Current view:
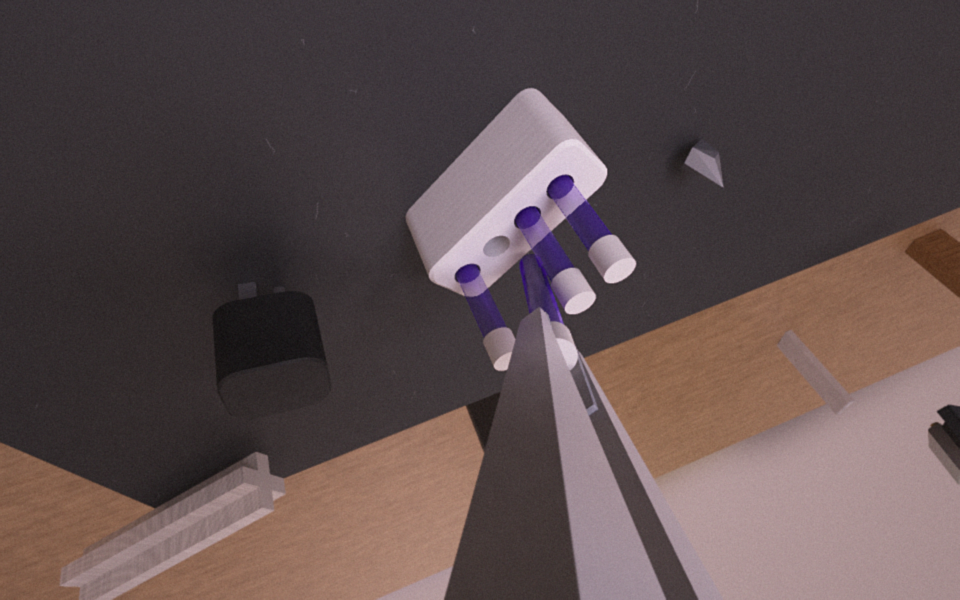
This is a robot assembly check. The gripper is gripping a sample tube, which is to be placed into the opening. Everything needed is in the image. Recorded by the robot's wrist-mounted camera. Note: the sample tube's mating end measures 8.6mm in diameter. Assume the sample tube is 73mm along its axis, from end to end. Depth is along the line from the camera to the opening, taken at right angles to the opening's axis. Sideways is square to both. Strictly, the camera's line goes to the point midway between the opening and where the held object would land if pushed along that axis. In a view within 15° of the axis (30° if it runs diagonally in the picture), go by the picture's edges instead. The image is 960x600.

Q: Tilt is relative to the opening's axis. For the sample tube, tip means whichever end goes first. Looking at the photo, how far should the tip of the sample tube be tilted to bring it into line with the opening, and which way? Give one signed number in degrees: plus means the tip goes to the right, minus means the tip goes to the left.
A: -5°

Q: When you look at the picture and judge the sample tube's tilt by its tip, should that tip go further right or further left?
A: The tip should go further left.

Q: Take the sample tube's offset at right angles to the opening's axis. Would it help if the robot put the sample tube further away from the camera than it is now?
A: No

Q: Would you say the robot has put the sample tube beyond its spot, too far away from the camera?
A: Yes

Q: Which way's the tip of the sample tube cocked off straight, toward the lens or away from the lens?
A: Away

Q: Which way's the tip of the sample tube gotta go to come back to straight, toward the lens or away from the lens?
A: Toward

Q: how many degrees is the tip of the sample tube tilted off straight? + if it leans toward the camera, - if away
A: -35°

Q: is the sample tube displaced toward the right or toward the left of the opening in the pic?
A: toward the right

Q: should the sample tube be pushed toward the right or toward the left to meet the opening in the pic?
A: toward the left
